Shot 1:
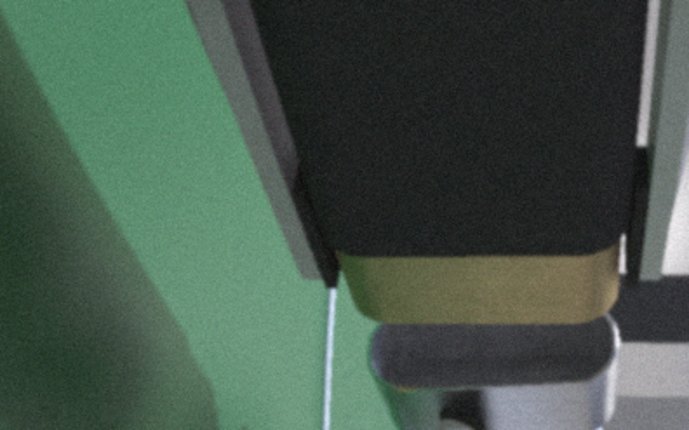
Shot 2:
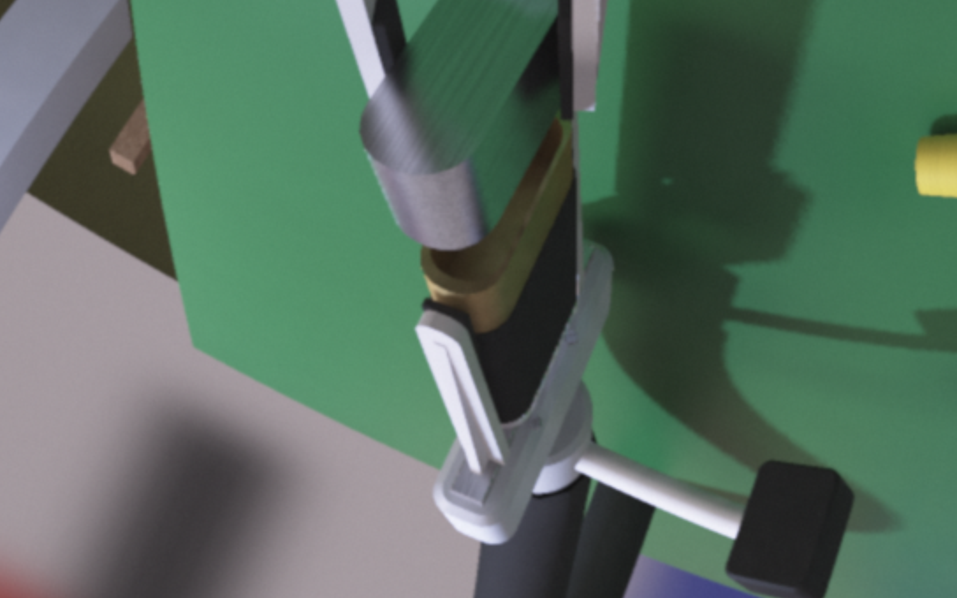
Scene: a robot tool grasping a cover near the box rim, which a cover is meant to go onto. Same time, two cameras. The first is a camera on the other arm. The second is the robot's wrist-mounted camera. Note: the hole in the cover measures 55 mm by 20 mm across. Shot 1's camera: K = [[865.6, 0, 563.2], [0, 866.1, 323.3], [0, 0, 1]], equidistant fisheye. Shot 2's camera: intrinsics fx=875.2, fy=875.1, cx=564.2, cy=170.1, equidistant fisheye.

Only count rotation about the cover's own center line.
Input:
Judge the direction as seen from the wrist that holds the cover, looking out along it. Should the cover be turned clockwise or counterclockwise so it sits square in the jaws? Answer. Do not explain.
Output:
counterclockwise
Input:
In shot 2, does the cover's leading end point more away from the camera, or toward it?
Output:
away
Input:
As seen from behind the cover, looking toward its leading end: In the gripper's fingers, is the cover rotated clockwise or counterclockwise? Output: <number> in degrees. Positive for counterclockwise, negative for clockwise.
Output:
-25
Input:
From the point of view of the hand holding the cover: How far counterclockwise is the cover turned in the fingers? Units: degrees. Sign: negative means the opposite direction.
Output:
-25
